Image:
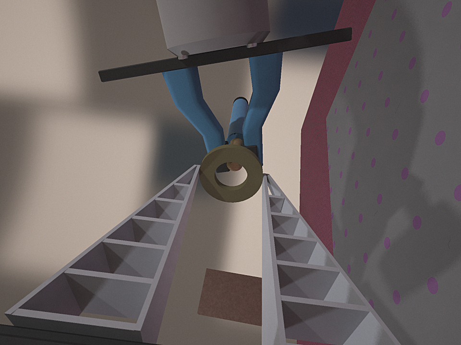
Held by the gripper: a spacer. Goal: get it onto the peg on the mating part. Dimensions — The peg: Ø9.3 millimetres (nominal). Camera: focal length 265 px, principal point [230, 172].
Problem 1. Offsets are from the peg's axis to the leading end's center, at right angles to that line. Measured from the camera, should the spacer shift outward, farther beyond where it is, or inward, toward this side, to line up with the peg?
Inward

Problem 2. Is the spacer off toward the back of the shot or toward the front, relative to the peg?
Toward the back

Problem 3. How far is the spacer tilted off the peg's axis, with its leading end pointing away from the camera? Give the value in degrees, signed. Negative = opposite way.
0

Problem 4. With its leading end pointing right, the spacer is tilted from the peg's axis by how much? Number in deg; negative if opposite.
0

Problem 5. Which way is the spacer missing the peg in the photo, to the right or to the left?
It's missing it to the left.
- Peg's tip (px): [234, 165]
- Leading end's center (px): [231, 172]
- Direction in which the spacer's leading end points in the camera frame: [0.07, -0.50, 0.86]
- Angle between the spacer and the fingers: 5°
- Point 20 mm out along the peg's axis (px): [232, 184]
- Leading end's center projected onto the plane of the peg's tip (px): [231, 172]
